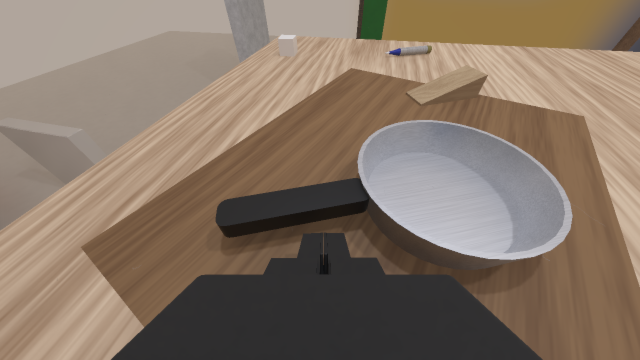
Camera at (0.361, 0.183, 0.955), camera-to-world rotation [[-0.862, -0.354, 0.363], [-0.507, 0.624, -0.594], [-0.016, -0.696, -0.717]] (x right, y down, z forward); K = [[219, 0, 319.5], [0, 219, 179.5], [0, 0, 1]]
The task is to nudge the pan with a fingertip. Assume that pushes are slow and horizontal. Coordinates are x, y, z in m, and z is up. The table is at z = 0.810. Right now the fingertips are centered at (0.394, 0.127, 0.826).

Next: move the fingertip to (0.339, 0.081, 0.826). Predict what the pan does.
It slides, and turns counterclockwise by about 20° (seen from above).

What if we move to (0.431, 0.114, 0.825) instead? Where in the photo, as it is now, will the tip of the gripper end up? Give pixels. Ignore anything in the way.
(288, 211)

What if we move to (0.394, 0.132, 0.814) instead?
(320, 264)
